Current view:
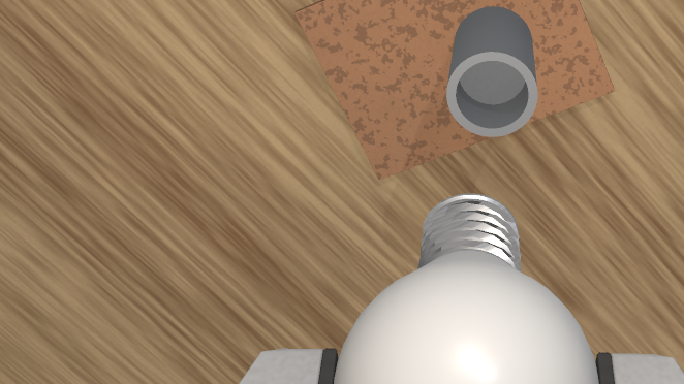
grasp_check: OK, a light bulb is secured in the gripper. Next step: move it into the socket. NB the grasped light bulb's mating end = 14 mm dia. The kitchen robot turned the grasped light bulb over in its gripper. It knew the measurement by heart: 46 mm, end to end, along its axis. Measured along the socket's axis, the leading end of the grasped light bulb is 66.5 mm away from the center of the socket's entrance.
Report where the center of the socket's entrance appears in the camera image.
(492,95)

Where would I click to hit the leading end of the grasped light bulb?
(470,231)

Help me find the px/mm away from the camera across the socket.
4.5

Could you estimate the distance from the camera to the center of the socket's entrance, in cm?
19.9 cm

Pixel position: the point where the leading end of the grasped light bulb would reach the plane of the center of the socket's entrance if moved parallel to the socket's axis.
(480,75)

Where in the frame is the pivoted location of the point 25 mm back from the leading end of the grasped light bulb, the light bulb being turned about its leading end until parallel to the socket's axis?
(464,335)

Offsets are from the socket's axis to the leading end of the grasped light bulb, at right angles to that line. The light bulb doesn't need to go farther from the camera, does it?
Yes, it does.

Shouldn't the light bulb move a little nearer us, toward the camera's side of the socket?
No

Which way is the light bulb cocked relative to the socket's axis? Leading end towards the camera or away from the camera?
towards

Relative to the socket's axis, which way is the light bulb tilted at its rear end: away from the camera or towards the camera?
away

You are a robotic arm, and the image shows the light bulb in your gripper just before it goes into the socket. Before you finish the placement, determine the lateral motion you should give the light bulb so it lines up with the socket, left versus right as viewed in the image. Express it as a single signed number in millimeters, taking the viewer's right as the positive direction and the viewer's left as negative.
+3 mm
